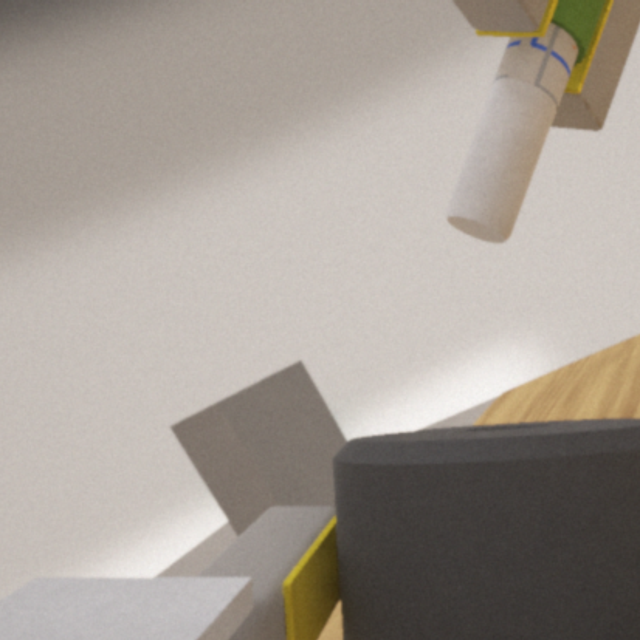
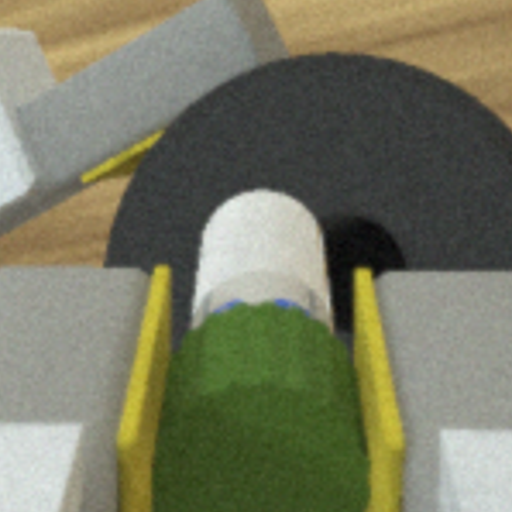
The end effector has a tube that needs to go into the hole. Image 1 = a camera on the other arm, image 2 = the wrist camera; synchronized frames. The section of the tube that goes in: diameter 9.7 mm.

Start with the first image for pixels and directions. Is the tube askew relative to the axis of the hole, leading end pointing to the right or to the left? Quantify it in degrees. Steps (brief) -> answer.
Leading end at (476, 230)
30 mm back along its center line: (547, 37)
If it were straight, that would be at (463, 19)
The difference has a component of 82.7 px to the right
At about 7.02 px/mm, that's 82.7 / 7.02 = 11.8 mm
Its rear end leans asin(11.8 / 30) = 23° that way, so its leading end points to the left
Answer: left, 23°
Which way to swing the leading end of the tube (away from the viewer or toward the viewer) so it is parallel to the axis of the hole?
away
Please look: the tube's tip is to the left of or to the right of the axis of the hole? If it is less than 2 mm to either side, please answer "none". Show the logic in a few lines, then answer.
Leading end at (476, 230), hole at (507, 427)
Gap along the axis ≈ 28.1 mm
Pushed straight in, it lands at (488, 429)
Its miss has a component of 19.2 px to the left
Scale that way ≈ 7.11 px/mm
Offset = 19.2 / 7.11 = 2.7 mm
Answer: left
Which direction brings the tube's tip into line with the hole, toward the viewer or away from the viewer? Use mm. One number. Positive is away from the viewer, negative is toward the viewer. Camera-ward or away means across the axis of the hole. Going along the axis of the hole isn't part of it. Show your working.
Leading end at (476, 230), hole at (507, 427)
Gap along the axis ≈ 28.1 mm
Pushed straight in, it lands at (488, 429)
Its miss has a component of 0.2 px toward the viewer
Scale that way ≈ 0.28 px/mm
Offset = 0.2 / 0.28 = 0.7 mm
Answer: 0.7
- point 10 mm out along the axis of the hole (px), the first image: (502, 357)
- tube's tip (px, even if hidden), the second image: (262, 246)
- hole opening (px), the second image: (348, 274)
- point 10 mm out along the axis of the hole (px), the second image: (328, 273)
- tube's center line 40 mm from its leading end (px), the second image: (260, 474)
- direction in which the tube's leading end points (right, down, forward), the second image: [0.01, -0.14, 0.99]
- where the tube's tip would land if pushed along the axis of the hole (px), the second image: (329, 252)
